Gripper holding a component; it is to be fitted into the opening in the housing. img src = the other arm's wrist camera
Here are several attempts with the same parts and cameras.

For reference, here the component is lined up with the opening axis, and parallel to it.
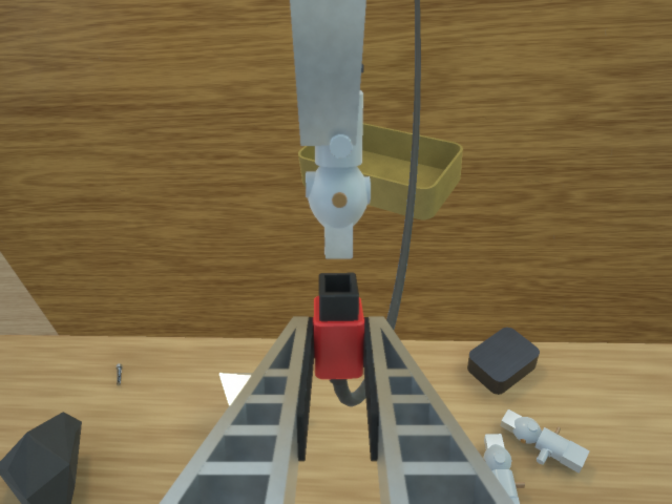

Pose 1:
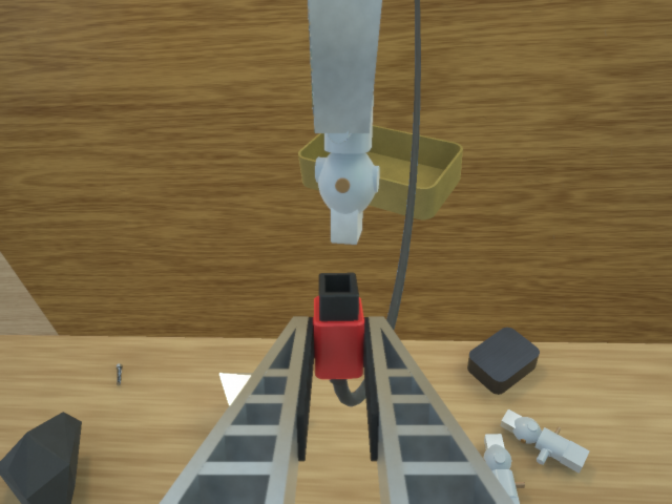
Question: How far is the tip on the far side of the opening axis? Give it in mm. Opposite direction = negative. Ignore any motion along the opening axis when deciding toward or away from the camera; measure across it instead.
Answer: 4.8

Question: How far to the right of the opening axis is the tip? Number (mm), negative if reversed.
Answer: 2.3
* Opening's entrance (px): (338, 283)
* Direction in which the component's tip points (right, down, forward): [-0.01, 0.92, 0.40]

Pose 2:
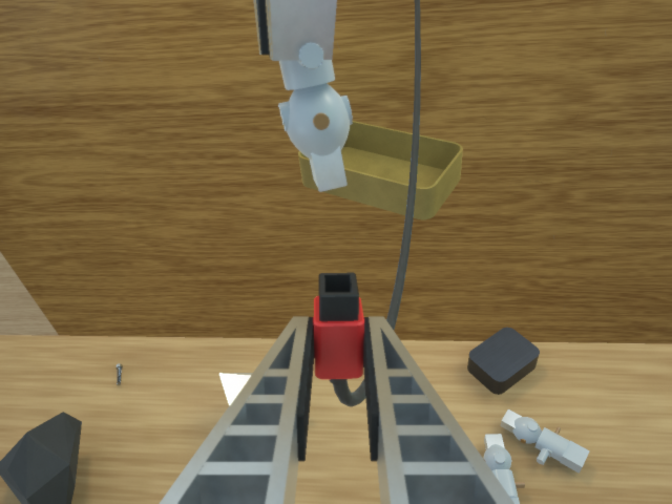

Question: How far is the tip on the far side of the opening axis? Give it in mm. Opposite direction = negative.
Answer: -0.5

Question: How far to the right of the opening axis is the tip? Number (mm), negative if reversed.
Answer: -2.0
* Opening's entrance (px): (338, 283)
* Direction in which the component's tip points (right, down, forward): [0.19, 0.89, 0.41]

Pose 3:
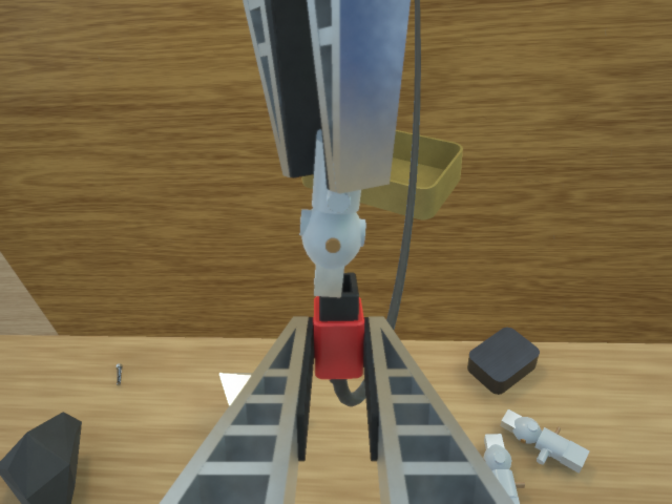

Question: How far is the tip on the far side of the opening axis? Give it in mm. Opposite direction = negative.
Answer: -3.5

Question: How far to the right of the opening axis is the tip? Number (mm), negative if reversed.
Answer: -2.8
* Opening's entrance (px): (338, 283)
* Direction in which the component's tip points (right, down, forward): [-0.09, 0.87, 0.49]

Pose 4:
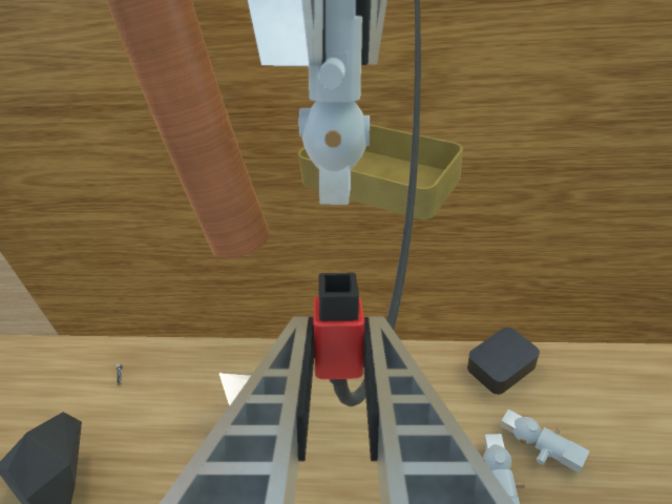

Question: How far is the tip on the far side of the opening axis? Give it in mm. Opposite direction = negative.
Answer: -3.0

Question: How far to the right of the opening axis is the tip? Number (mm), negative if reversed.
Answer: -0.7
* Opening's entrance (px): (338, 283)
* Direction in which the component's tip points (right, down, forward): [0.00, 0.88, 0.47]

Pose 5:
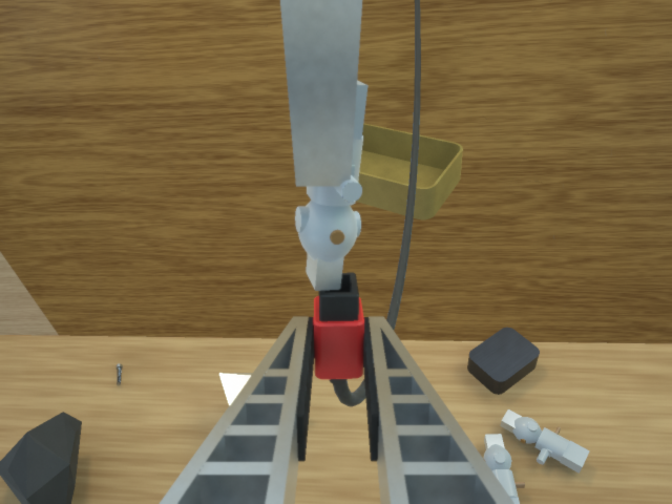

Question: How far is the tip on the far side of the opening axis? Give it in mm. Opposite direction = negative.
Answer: -0.1

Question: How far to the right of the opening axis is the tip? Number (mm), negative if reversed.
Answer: -4.1
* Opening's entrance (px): (338, 283)
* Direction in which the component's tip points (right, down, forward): [-0.10, 0.90, 0.43]

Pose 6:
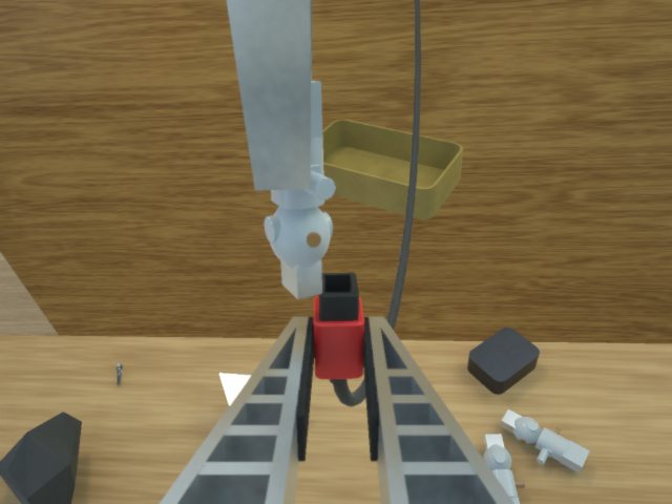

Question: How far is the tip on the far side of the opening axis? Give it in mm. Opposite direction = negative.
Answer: -3.8

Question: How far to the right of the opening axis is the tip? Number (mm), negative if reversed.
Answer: -9.6
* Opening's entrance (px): (338, 283)
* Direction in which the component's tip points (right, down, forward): [0.01, 0.92, 0.38]

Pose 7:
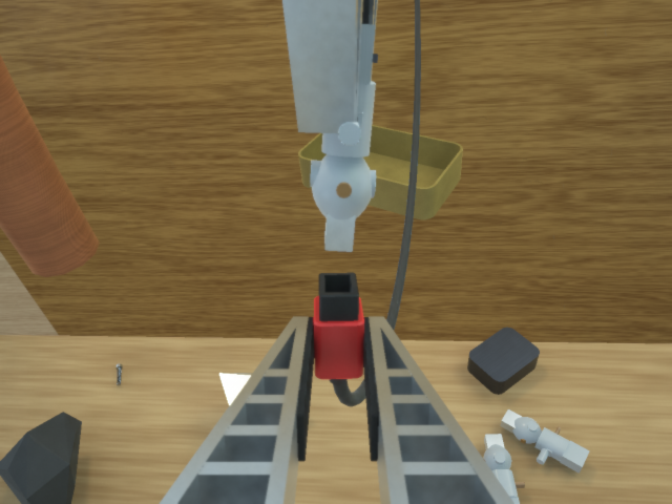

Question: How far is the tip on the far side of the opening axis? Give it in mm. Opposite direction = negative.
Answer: -1.6

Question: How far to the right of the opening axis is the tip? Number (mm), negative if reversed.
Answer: 0.0
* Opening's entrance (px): (338, 283)
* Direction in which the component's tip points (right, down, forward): [-0.07, 0.92, 0.38]
